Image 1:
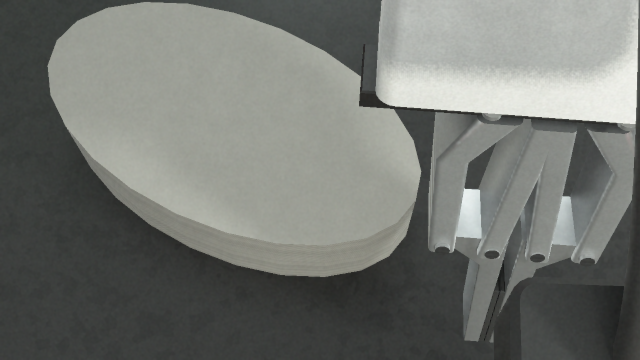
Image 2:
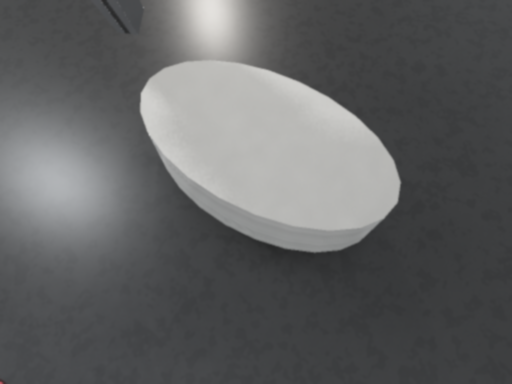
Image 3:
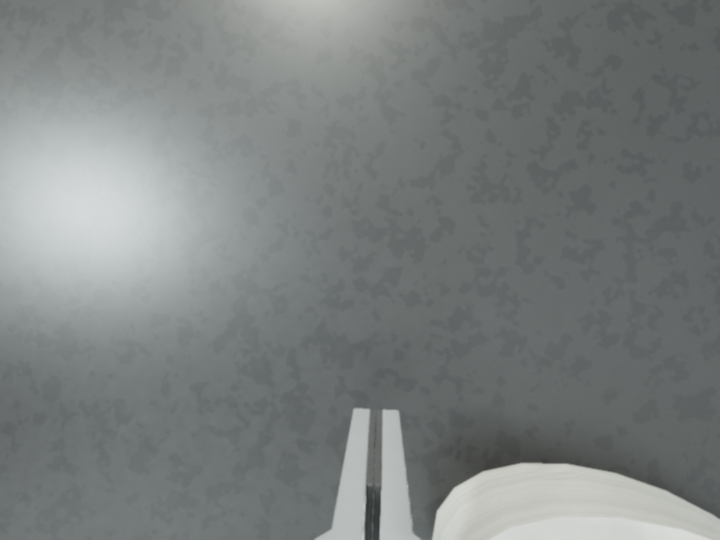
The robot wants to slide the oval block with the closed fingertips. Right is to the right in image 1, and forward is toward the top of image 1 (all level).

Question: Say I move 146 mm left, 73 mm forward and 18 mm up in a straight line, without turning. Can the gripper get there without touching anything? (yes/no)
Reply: yes
